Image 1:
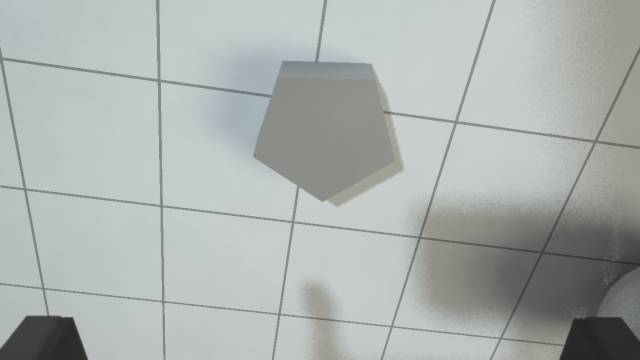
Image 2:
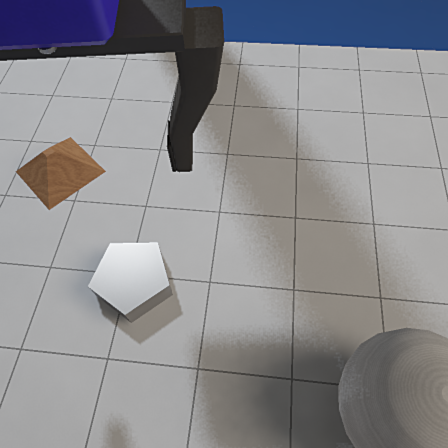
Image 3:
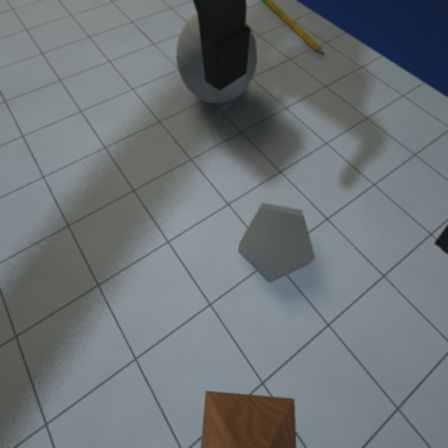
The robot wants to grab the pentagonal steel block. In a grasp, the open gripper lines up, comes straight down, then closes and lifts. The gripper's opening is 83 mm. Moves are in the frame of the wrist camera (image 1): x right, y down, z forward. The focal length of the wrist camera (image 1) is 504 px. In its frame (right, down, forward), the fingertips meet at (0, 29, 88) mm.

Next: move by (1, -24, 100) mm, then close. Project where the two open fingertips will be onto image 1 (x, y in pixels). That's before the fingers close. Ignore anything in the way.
(213, 191) and (436, 191)

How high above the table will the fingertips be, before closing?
16 mm

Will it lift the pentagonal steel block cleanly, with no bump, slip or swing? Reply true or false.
false

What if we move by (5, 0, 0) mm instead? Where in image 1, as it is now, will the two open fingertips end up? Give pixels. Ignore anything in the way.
(115, 344) and (593, 346)
